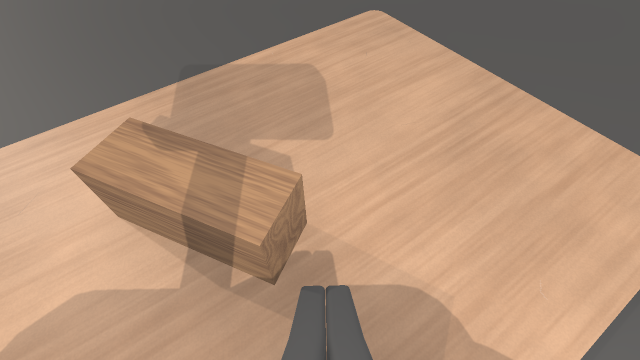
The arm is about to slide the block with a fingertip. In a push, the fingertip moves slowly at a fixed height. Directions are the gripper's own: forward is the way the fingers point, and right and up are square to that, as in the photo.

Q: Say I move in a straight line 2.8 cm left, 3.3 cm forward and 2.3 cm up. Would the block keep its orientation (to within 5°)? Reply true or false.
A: false
